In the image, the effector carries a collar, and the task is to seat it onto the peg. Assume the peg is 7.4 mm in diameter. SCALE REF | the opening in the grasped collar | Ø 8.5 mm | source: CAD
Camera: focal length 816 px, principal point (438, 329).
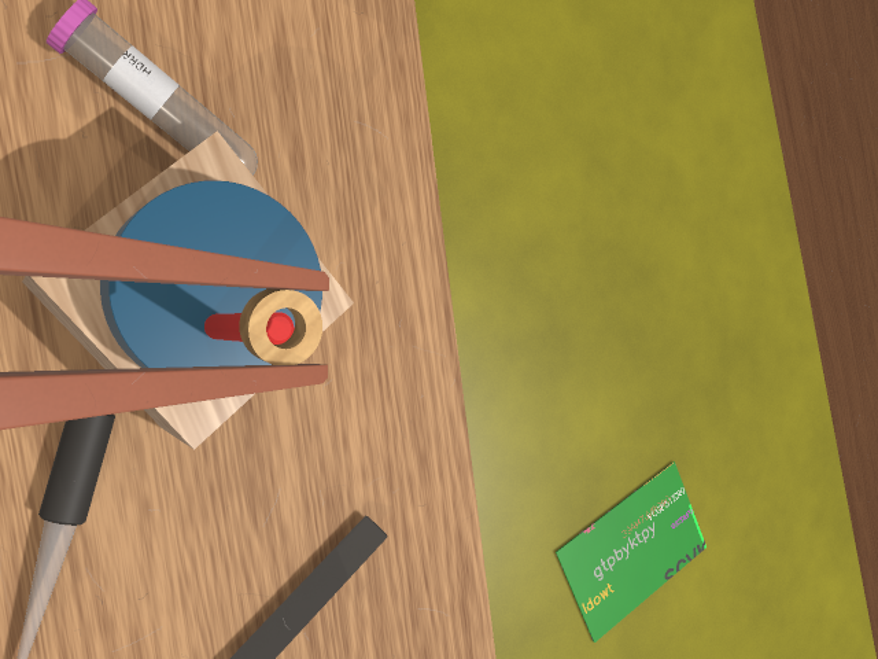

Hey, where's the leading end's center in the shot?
(275, 324)

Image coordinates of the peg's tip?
(279, 328)

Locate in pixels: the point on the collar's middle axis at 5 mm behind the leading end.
(283, 327)

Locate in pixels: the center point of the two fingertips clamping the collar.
(321, 327)

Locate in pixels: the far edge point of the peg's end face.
(291, 328)

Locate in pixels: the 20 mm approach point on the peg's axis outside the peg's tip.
(309, 329)

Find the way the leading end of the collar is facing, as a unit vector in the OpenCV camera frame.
[-0.50, -0.11, 0.86]

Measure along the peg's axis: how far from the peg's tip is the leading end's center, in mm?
11 mm

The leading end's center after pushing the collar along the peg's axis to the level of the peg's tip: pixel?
(260, 324)

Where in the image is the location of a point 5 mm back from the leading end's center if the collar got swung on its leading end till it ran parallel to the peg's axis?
(283, 325)

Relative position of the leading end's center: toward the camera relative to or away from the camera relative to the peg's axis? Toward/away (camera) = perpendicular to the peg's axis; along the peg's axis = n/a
Toward

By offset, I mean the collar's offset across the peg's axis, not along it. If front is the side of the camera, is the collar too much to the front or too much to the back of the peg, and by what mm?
Too much to the front, 4 mm.

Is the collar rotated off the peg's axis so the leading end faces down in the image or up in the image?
Up

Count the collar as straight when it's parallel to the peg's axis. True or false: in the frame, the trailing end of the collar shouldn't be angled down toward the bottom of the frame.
True

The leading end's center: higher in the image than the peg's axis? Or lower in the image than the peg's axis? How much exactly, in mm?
Higher, 1 mm

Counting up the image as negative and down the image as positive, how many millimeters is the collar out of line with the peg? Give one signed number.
-1 mm
